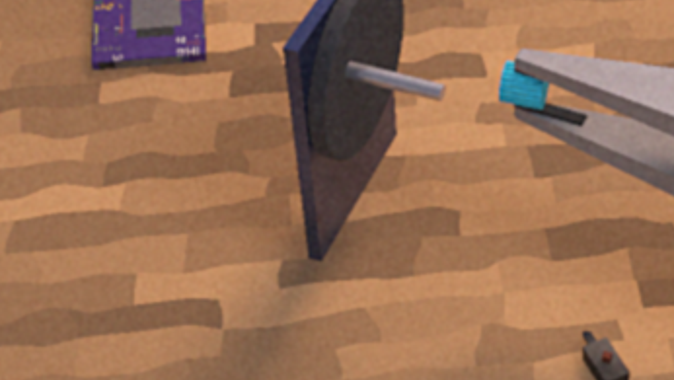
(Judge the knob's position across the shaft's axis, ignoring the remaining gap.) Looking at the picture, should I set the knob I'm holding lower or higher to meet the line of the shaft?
lower

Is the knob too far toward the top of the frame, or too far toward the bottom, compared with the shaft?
Too far toward the top
